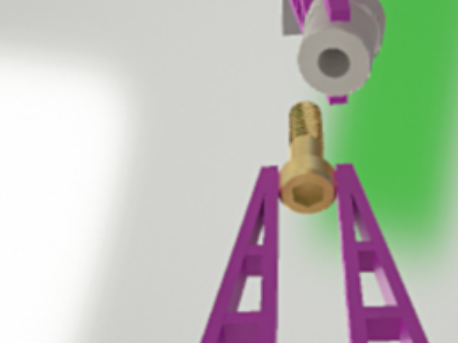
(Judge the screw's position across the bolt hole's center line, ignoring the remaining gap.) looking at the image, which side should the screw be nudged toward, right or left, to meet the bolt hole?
right
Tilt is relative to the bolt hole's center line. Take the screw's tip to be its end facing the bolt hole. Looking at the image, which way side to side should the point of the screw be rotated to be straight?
Right
